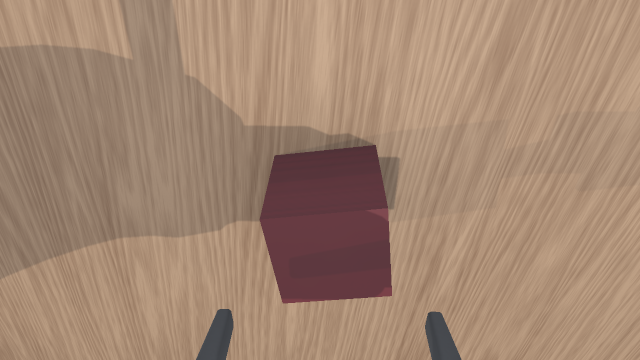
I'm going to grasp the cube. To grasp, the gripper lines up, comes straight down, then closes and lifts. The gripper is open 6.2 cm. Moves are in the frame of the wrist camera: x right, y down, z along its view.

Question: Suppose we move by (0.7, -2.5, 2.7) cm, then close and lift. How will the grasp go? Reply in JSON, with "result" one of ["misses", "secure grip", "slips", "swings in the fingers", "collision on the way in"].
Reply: {"result": "secure grip"}

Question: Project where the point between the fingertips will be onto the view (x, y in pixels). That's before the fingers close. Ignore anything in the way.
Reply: (346, 228)
